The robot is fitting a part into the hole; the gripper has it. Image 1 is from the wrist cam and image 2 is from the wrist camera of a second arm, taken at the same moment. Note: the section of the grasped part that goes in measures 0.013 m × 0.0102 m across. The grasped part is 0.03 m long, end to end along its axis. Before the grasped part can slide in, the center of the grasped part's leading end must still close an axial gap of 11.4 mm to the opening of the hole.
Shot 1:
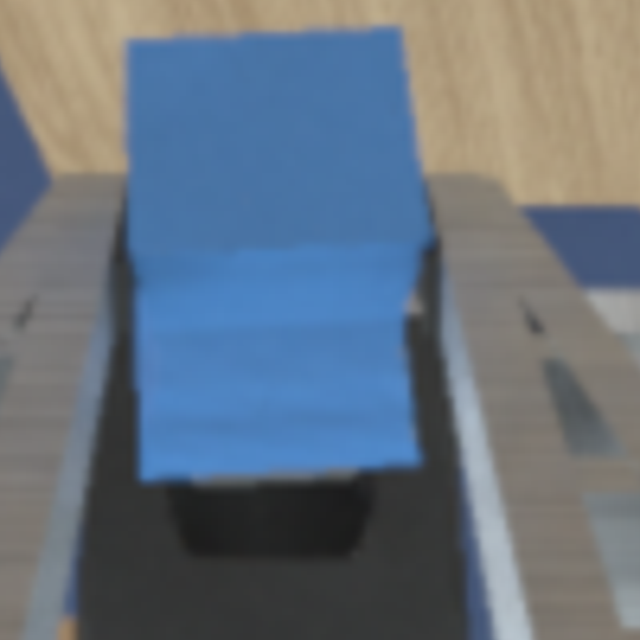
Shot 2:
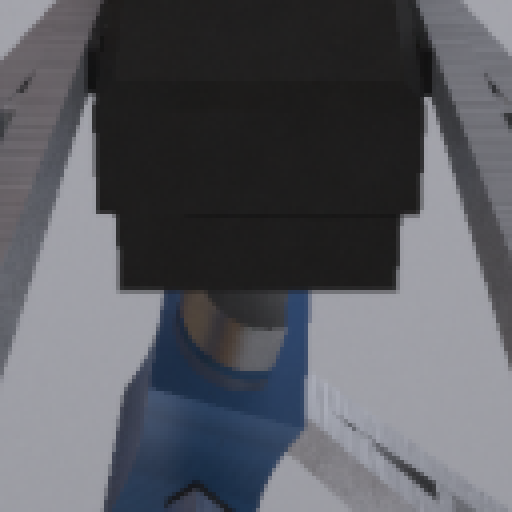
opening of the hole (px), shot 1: (271, 490)
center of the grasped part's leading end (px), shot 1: (272, 432)
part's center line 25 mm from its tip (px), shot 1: (271, 189)
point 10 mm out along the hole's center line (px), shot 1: (271, 444)
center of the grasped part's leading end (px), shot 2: (254, 276)
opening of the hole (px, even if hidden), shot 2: (258, 188)
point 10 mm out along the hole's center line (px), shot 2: (258, 265)
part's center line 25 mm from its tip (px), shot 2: (193, 447)
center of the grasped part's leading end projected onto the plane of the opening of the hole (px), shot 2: (255, 188)
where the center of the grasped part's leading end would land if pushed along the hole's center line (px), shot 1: (272, 485)
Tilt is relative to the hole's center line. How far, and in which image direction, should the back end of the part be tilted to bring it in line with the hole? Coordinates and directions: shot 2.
15° to the right
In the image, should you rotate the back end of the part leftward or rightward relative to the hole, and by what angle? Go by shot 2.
Rightward, 15°
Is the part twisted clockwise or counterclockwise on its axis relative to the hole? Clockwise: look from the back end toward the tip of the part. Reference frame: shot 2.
counterclockwise
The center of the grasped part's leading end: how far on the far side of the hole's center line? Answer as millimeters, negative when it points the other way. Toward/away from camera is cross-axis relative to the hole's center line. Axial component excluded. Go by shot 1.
0.3
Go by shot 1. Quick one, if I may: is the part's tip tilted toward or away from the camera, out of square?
Toward
